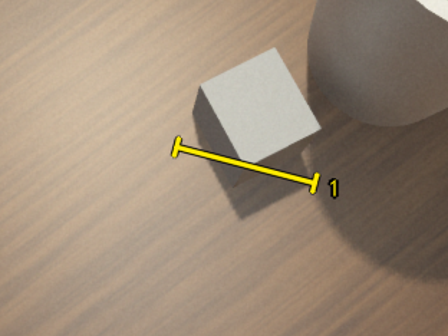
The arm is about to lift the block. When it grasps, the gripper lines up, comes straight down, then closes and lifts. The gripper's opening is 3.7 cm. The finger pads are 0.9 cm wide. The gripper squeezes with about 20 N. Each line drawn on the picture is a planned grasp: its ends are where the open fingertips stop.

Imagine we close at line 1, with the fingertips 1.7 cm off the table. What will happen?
It slips out as the fingers close.
